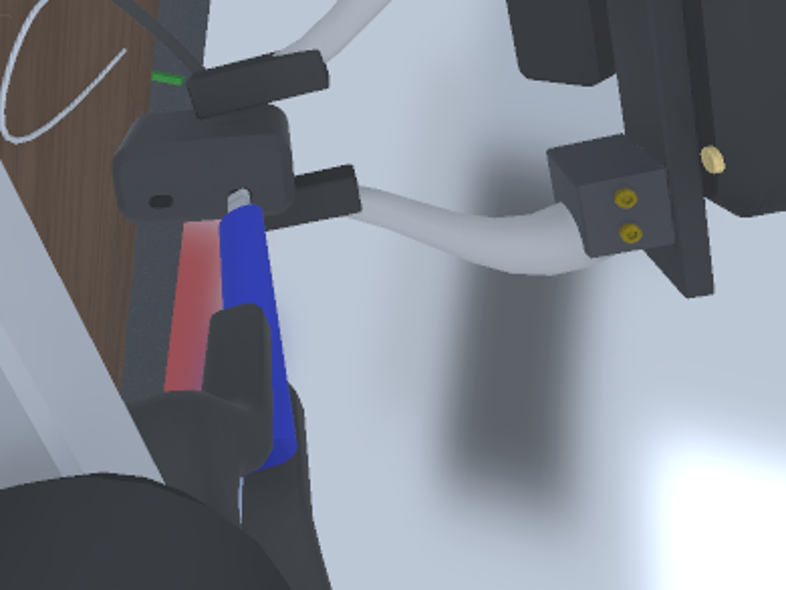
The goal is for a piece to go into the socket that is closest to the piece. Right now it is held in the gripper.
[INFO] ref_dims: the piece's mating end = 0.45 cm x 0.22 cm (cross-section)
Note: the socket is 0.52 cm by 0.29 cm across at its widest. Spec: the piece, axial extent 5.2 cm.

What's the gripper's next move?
Tilt the piece's rear end 6° left and 9° closer to the camera, pivoting on its tip. Twist it 27° clockwise, as seen from its rear end. Shift the piece 3.2 mm farther from the camera. Then guide it straight in.

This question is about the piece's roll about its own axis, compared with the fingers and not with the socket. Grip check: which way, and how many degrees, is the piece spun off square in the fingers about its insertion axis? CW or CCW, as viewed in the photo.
CCW 13°

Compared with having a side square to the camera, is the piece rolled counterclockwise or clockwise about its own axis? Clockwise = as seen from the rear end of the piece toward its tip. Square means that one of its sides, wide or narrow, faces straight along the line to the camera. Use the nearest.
Counterclockwise

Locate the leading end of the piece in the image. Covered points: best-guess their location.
(238, 196)

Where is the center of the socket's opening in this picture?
(240, 195)

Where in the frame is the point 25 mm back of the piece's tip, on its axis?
(247, 291)

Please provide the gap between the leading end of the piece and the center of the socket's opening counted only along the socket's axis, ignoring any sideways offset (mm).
6.7 mm

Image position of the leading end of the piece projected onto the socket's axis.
(239, 211)

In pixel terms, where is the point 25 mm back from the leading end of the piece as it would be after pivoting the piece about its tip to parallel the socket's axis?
(232, 269)

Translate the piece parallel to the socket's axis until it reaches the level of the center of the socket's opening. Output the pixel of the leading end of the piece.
(239, 180)
